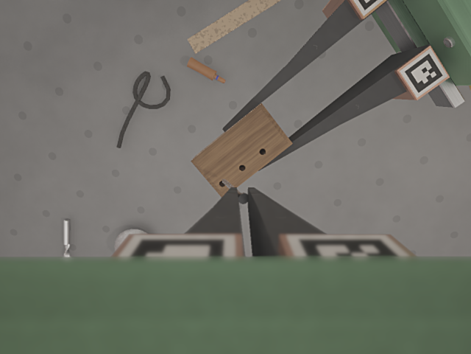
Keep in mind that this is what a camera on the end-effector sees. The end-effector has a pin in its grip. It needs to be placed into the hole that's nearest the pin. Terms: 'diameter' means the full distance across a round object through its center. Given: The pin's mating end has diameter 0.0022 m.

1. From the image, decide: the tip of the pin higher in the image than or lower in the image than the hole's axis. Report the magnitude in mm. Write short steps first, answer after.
Tip at [222, 179], hole at [222, 183]
Gap along the axis ≈ 2.4 mm
Pushed straight in, it lands at [222, 178]
Its miss has a component of 5.6 px up in the image
Scale that way ≈ 1.87 px/mm
Offset = 5.6 / 1.87 = 3.0 mm
=> Higher, 3.0 mm
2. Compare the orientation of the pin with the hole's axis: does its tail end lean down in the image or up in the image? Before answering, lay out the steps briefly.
Tip at [222, 179]
30 mm back along its center line: [243, 198]
If it were straight, that would be at [220, 194]
The difference has a component of 4.8 px down in the image
At about 2.31 px/mm, that's 4.8 / 2.31 = 2.1 mm
Its tail end leans asin(2.1 / 30) = 4° that way, so its tip points up in the image
=> Down
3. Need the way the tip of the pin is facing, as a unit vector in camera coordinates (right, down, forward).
[-0.34, -0.26, 0.90]
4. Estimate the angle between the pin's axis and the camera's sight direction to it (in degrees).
24°
